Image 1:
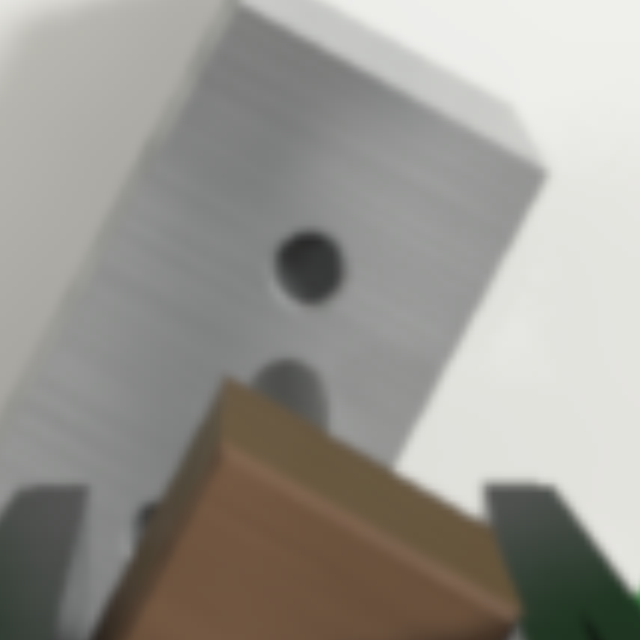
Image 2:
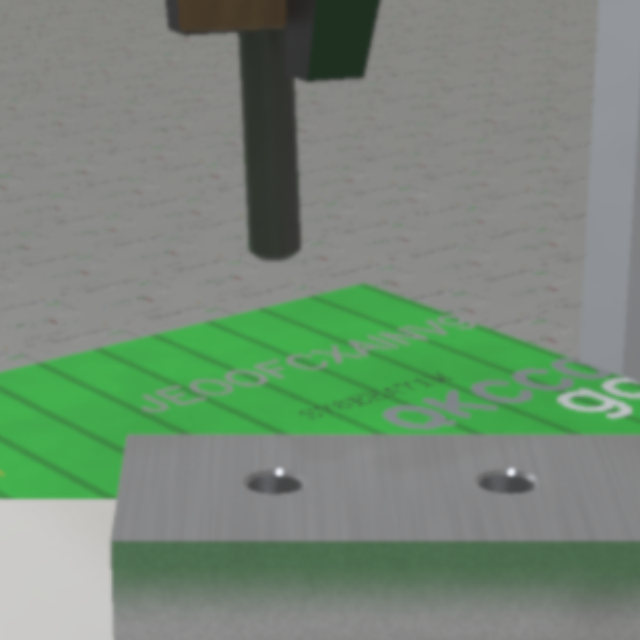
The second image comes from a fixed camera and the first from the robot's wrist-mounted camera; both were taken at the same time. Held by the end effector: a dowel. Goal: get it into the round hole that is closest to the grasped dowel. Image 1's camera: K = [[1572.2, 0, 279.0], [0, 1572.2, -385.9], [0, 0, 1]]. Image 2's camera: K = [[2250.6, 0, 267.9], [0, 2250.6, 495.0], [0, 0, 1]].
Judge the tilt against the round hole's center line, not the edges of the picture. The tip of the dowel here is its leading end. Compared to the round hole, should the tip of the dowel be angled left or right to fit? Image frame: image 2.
Left.
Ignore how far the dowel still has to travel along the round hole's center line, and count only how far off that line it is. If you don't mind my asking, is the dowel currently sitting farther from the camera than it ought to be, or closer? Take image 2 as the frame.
closer
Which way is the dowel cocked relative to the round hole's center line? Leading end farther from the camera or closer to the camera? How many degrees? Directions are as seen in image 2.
Farther, 1 degree
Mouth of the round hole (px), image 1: [308, 270]
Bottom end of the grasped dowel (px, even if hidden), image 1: [286, 397]
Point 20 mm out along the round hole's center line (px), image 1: [313, 366]
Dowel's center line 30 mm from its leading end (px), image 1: [288, 625]
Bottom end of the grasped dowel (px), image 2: [275, 255]
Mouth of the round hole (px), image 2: [275, 481]
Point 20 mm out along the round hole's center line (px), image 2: [275, 316]
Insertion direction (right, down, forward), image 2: [0.00, 0.92, 0.39]
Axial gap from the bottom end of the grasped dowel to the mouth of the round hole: 27.8 mm
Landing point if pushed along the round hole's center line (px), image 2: [275, 489]
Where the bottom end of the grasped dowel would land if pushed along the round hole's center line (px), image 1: [285, 257]
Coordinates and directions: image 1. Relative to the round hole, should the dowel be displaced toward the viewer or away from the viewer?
Away from the viewer
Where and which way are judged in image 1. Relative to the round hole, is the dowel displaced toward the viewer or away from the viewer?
Toward the viewer
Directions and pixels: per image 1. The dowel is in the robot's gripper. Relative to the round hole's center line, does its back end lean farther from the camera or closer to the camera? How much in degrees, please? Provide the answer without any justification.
Closer, 3 degrees
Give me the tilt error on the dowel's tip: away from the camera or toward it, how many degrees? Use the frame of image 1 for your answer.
Away from the camera, 3°
